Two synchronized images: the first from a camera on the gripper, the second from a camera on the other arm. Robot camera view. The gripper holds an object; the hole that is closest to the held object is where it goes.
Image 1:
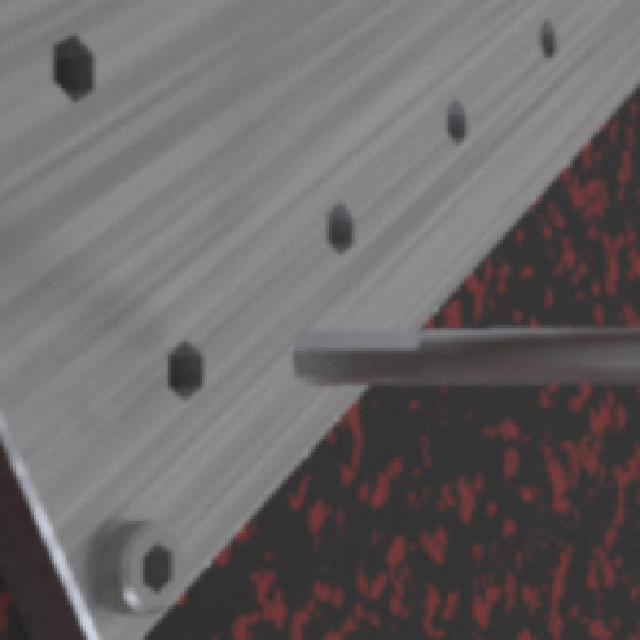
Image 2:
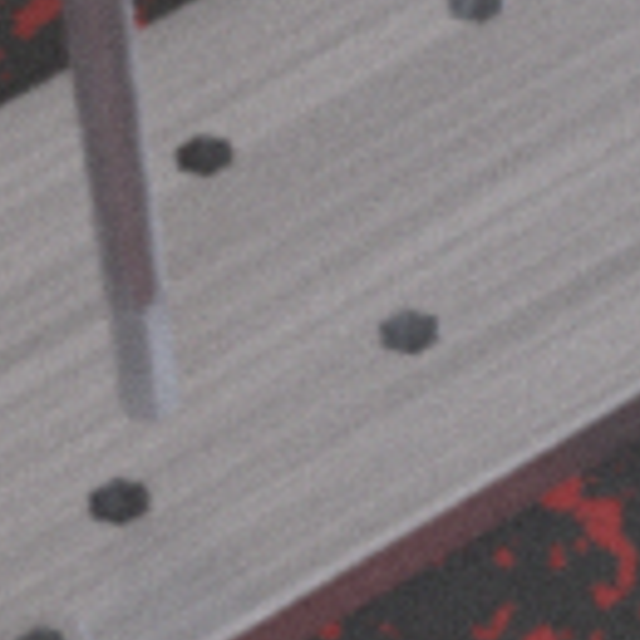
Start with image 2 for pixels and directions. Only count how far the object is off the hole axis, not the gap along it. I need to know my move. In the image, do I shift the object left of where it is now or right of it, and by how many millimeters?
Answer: Left of it, 2.9 mm
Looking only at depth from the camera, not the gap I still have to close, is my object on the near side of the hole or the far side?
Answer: It's on the far side.
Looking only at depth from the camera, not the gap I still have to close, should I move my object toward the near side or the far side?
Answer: Toward the near side.
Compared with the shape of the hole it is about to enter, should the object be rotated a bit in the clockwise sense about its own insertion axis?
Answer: Yes
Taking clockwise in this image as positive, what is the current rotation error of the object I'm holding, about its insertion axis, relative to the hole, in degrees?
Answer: -12.4°
